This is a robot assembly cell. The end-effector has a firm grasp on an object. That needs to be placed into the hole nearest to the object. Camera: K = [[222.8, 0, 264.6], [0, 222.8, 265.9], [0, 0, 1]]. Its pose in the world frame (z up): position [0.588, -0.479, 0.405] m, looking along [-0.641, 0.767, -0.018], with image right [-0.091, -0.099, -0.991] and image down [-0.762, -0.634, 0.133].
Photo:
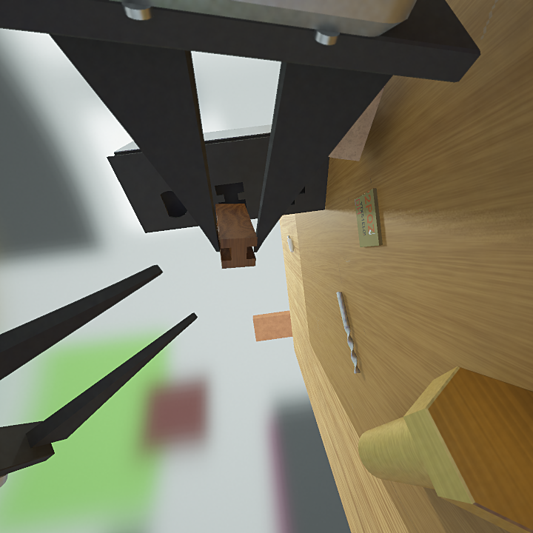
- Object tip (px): (230, 217)
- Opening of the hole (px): (231, 197)
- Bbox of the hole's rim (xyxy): [215, 182, 246, 211]
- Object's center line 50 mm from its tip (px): (239, 253)
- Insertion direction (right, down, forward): [-0.10, -0.63, 0.77]
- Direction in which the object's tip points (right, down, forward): [-0.22, -0.61, 0.76]
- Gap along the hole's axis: 35.8 mm
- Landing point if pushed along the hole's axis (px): (231, 198)

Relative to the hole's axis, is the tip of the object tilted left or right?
Left

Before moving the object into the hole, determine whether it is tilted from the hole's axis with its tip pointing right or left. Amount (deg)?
Left, 7 degrees

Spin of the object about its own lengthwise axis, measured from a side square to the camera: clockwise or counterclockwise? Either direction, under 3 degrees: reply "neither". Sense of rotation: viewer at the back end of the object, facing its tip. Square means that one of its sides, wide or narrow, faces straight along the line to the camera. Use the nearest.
Clockwise

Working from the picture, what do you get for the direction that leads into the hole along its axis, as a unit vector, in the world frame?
[0.00, 1.00, 0.00]

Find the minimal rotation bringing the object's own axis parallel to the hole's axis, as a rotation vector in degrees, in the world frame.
[-7, 0, 0]

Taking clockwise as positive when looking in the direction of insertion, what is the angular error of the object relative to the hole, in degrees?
10°

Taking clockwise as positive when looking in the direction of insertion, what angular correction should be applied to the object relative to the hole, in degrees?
-10°

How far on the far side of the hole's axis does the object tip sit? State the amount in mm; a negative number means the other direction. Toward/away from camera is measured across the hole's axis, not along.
1.1
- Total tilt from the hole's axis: 7 degrees
